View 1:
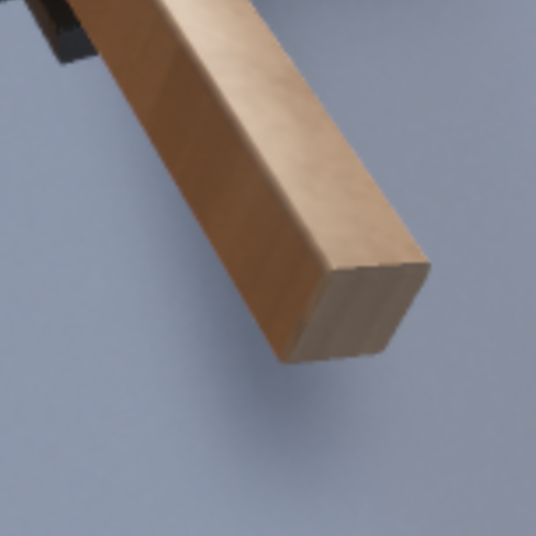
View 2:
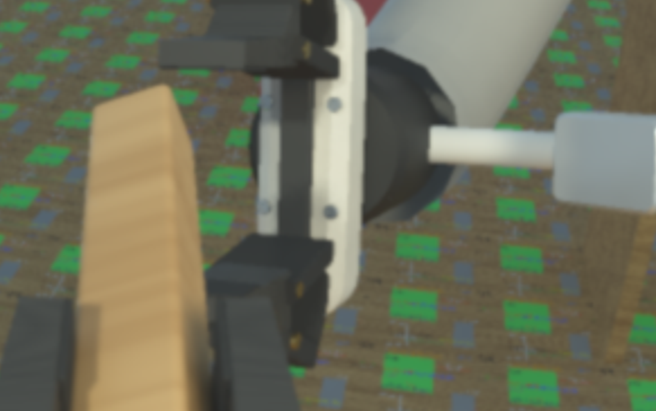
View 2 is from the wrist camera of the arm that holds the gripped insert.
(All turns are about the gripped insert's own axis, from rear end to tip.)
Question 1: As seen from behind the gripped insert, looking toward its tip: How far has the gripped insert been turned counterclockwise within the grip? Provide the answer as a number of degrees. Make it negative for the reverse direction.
20
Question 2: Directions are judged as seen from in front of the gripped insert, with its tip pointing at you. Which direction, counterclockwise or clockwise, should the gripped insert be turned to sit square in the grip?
counterclockwise
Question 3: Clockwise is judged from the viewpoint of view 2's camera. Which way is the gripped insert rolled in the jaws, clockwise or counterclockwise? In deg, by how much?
counterclockwise, 20°
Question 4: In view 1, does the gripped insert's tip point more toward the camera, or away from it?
toward
